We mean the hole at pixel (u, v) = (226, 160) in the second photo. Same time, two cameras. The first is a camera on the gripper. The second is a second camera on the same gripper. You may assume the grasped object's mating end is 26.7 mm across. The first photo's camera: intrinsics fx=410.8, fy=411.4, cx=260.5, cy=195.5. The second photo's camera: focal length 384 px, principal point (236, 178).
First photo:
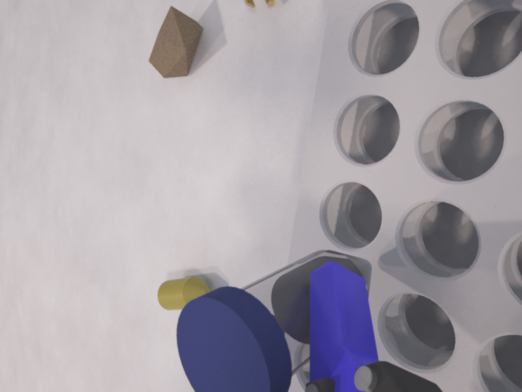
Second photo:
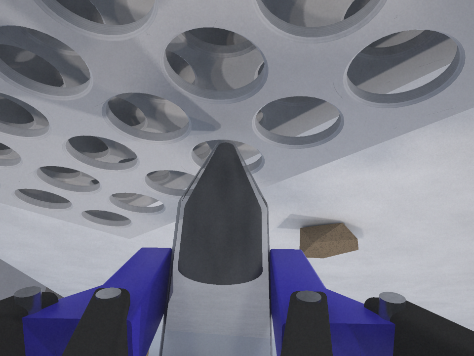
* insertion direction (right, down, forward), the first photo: [0.68, -0.03, 0.74]
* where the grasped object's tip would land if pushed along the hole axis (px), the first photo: (372, 264)
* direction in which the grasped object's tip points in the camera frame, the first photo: [0.64, -0.17, 0.75]
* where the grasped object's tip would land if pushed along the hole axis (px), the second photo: (227, 129)
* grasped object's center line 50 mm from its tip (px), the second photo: (218, 297)
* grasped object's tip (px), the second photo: (226, 146)
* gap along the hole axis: 6.6 mm
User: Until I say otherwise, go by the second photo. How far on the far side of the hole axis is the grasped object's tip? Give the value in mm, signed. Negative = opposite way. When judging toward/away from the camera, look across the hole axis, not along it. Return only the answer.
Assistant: -21.4
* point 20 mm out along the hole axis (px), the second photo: (222, 208)
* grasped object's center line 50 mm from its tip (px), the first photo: (286, 317)
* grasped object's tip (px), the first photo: (363, 267)
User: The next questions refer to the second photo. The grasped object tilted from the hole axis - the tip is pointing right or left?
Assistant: left
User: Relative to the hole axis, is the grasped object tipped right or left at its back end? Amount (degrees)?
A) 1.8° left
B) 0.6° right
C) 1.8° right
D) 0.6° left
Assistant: C
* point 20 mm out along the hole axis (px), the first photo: (321, 218)
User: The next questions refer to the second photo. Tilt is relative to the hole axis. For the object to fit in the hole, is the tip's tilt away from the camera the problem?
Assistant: Yes
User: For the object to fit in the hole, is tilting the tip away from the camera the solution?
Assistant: No
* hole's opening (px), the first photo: (349, 215)
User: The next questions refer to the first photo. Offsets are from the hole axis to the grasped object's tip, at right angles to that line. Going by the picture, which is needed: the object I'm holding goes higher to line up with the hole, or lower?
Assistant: higher
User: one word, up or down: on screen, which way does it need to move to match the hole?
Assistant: up
